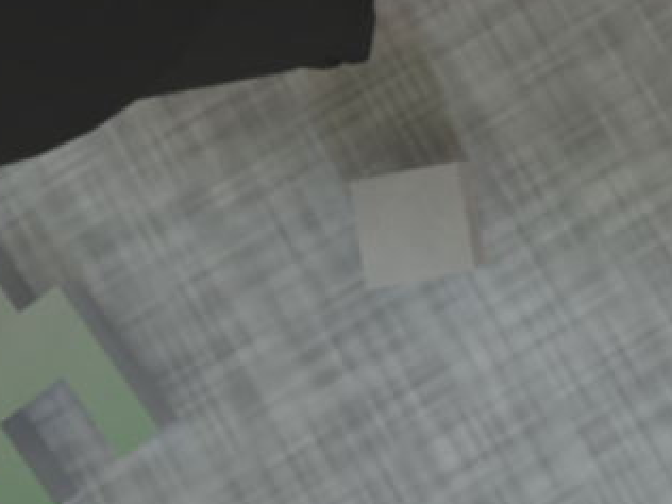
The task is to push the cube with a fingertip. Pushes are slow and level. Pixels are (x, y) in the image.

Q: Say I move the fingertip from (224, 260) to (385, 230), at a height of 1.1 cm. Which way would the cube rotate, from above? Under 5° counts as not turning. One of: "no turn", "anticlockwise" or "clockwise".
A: no turn
